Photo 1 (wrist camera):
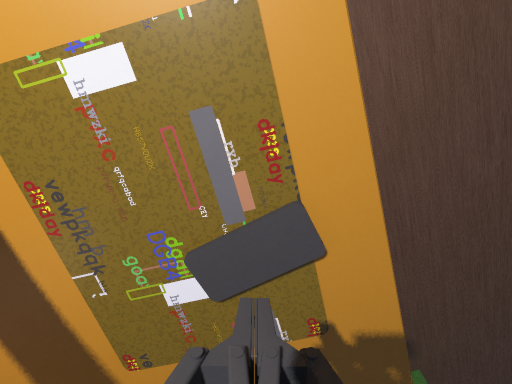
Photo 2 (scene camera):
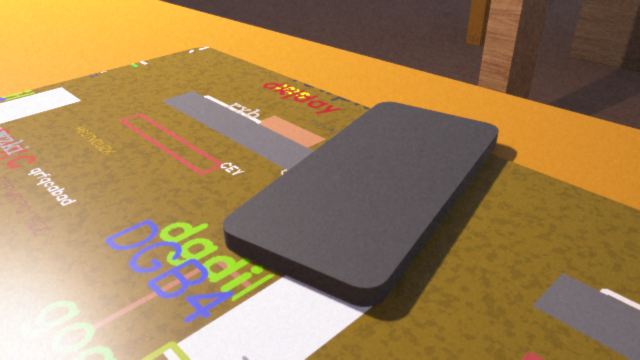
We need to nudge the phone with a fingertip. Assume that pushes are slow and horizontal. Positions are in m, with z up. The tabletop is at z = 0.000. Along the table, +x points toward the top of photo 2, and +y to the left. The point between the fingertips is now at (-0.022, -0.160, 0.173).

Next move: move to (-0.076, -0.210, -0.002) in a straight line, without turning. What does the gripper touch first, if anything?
The phone
